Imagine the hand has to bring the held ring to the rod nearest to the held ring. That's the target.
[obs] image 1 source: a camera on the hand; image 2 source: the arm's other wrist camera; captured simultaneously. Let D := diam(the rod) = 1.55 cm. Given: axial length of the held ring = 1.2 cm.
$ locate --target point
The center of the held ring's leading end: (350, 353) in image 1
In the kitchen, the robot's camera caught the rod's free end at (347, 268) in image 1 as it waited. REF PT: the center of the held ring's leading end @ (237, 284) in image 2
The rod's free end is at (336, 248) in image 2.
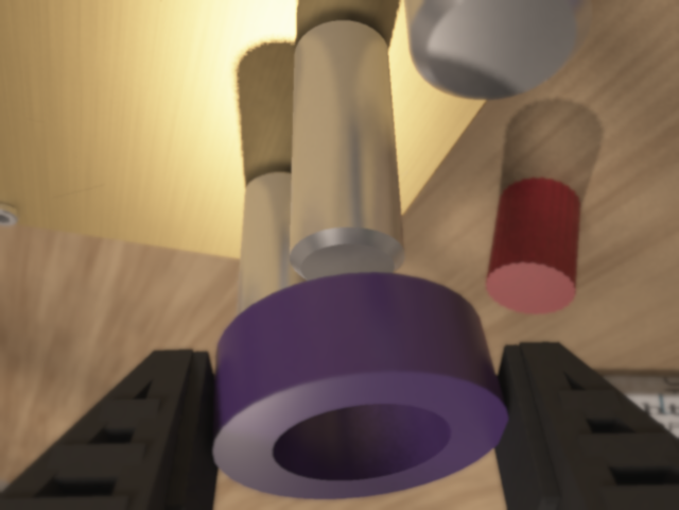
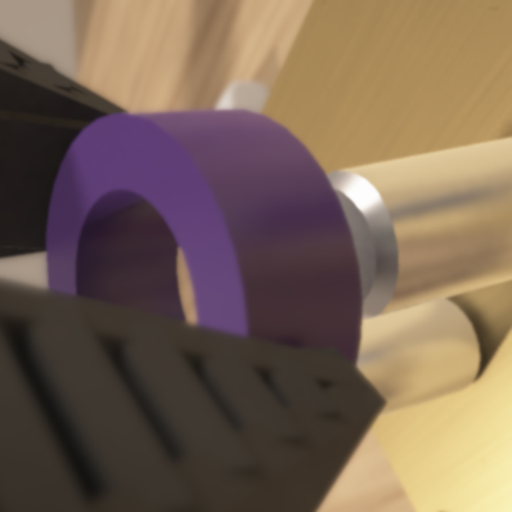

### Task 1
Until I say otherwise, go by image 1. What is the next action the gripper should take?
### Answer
Tilt the held ring's back end 5° left and 8° away from the camera, pivoting on its leading end. Then guide it straight on.
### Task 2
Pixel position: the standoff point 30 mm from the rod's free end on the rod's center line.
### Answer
(354, 504)
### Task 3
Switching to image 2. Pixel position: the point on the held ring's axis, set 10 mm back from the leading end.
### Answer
(152, 300)
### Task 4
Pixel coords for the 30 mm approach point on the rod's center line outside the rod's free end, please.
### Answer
(58, 314)
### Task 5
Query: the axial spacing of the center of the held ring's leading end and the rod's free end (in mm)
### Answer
11.4
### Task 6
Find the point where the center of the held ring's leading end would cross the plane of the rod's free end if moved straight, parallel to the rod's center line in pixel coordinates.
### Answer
(333, 261)
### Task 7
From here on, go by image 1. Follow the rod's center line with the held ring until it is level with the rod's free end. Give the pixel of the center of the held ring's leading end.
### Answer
(347, 274)
